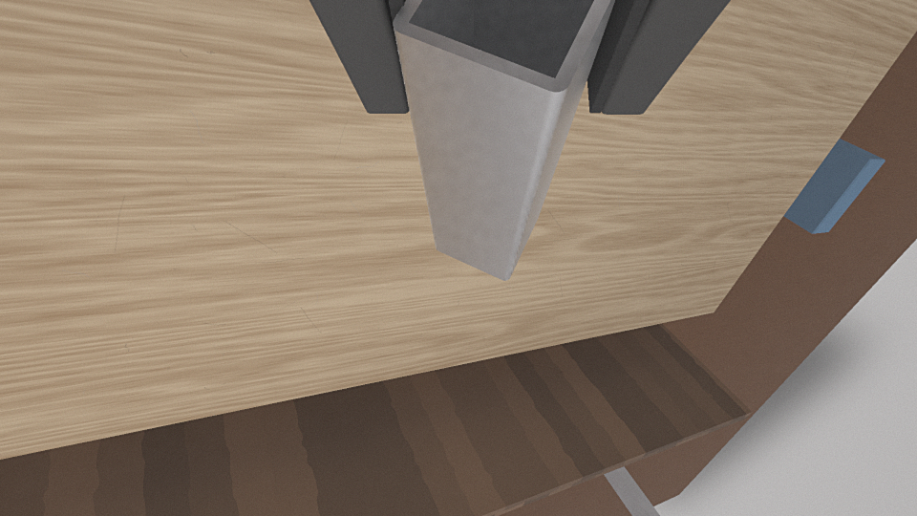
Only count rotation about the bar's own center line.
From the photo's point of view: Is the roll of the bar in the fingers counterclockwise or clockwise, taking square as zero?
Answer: Clockwise

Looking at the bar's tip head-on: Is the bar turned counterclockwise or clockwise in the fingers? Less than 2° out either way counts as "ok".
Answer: Counterclockwise

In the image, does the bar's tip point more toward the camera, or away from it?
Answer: Away

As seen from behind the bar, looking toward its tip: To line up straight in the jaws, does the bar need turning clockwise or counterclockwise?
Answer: Counterclockwise
